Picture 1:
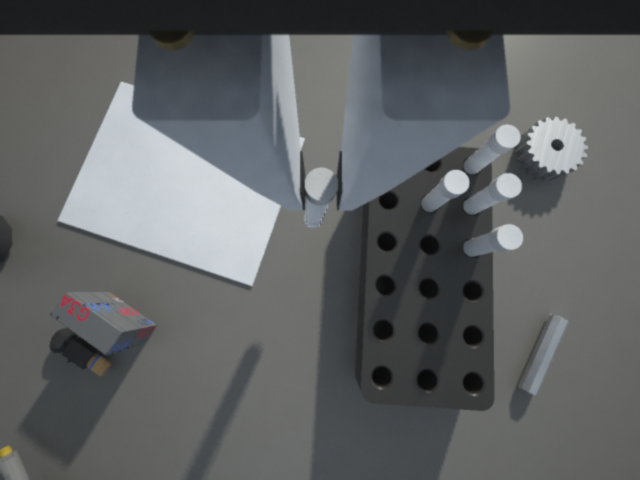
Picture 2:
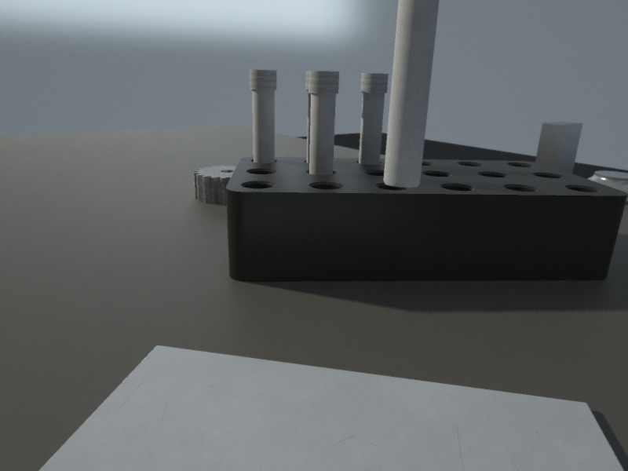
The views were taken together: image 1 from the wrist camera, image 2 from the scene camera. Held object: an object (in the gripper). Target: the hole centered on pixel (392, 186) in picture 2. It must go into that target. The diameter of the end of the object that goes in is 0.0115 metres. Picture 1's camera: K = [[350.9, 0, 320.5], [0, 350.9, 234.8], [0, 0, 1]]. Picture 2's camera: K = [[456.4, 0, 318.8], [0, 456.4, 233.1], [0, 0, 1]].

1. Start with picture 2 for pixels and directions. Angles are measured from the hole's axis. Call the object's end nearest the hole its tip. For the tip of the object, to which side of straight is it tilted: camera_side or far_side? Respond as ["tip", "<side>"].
["tip", "camera_side"]
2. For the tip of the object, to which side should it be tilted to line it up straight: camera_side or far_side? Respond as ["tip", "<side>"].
["tip", "far_side"]
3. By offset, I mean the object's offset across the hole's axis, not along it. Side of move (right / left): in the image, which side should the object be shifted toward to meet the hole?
Left
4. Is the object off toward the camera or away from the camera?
toward the camera
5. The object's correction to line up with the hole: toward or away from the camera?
Away
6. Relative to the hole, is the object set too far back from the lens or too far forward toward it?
Too far forward toward the lens, 50.7 mm.
